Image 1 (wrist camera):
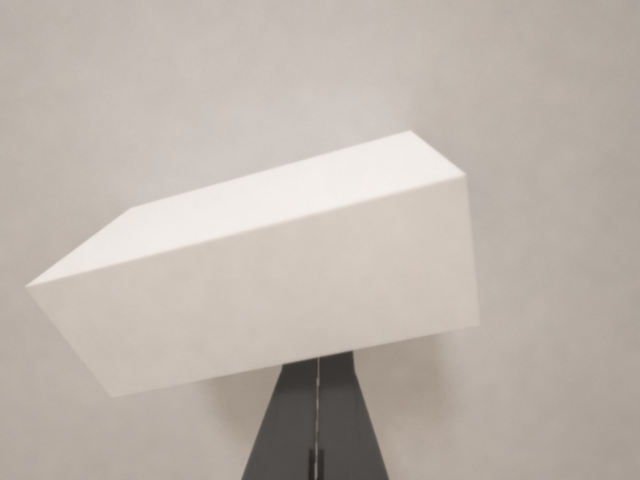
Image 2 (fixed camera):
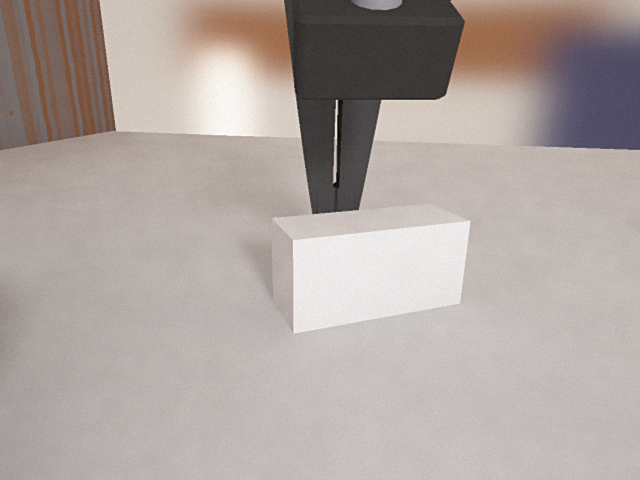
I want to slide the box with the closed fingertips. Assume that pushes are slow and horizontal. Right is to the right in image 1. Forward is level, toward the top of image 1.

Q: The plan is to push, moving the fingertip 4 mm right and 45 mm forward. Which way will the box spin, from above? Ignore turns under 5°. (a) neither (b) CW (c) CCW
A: c

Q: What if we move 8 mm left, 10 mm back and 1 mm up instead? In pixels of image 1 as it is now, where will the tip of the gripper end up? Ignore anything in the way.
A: (295, 370)

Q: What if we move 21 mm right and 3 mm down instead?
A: (382, 337)

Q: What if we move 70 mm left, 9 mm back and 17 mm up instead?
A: (76, 407)
